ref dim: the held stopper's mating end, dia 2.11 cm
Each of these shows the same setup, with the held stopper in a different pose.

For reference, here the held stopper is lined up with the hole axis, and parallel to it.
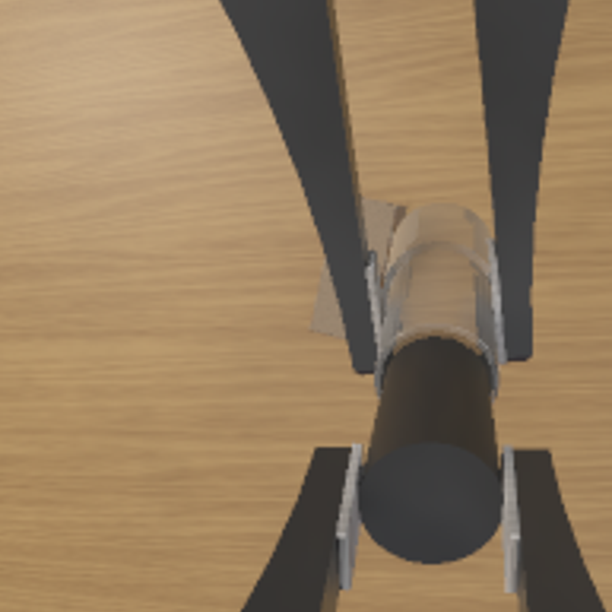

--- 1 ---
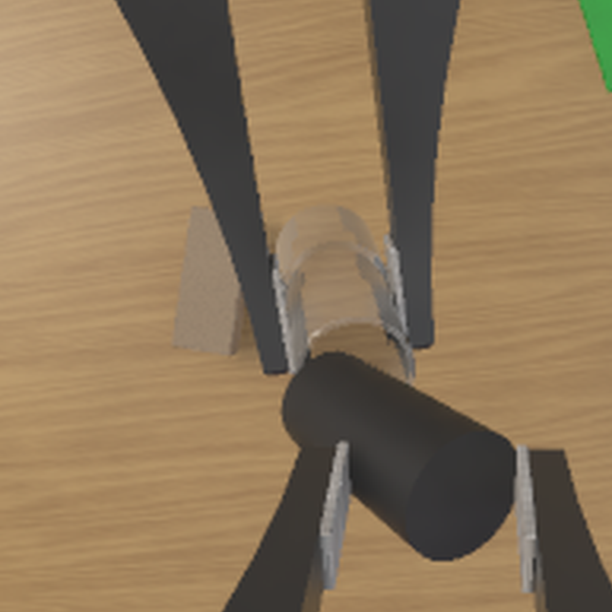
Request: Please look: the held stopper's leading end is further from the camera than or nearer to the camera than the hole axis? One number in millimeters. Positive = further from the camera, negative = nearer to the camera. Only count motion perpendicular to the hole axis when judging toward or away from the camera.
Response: -1.7
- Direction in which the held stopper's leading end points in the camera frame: [-0.58, -0.32, 0.75]

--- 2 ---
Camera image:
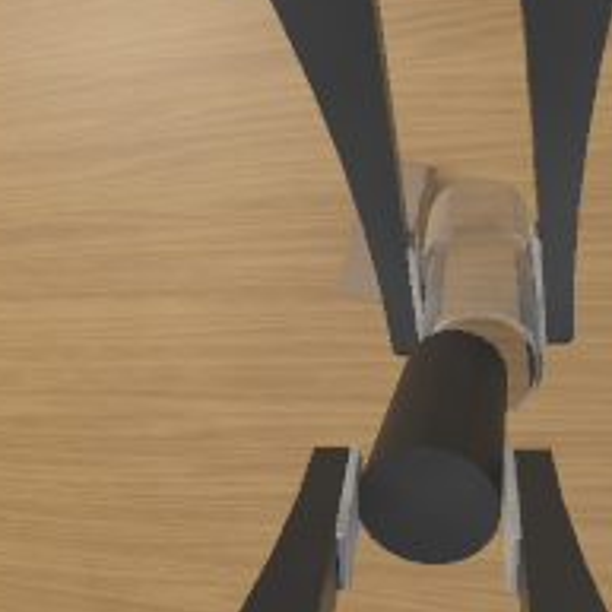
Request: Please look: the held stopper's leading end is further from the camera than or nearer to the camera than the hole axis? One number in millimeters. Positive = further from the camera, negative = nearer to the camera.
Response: 1.1
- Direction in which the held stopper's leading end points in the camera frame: [0.13, -0.47, 0.87]

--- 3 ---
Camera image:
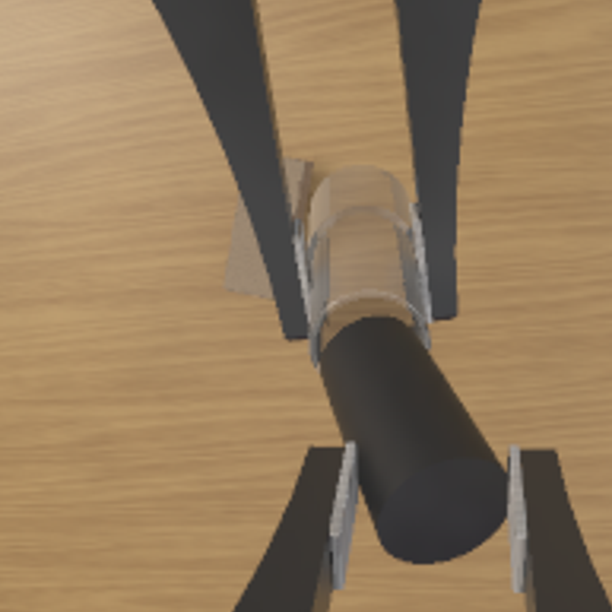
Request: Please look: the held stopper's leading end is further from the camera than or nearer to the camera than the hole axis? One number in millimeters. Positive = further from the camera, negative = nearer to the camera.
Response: -2.7
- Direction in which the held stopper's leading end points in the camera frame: [-0.32, -0.56, 0.76]

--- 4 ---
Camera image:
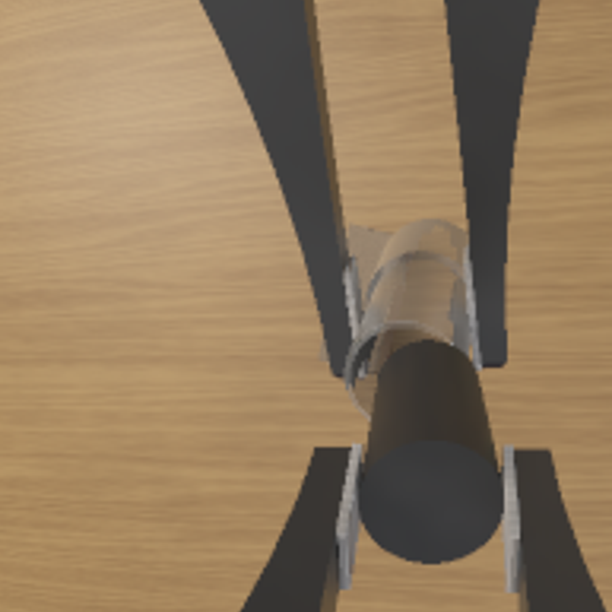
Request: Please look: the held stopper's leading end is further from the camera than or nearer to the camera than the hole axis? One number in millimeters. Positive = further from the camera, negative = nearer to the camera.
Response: -1.0
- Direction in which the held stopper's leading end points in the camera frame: [-0.01, -0.40, 0.92]

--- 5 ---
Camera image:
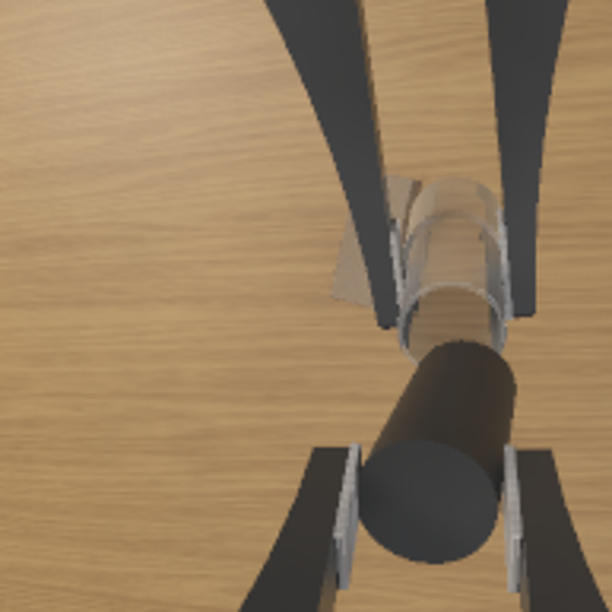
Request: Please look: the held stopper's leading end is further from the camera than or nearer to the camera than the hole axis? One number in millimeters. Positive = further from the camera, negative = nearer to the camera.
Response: -2.5
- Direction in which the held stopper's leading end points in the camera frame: [0.18, -0.40, 0.90]

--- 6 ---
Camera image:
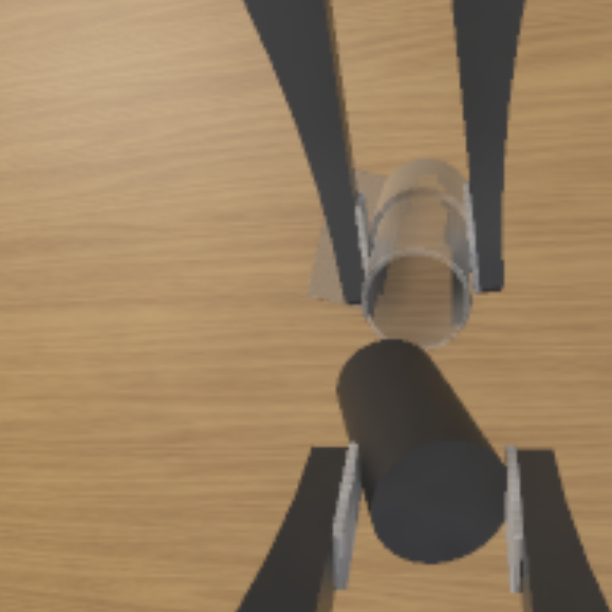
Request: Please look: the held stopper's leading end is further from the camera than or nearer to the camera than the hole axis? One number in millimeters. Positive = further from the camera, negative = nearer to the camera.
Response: 5.1
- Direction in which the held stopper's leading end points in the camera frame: [-0.24, -0.41, 0.88]

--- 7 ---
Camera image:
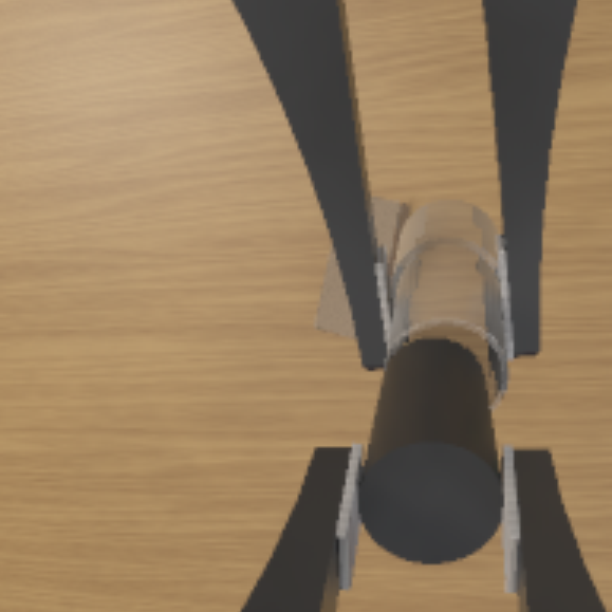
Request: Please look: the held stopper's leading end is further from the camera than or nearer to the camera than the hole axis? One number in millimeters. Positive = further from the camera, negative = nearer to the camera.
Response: 0.7
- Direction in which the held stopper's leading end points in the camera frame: [0.02, -0.42, 0.91]
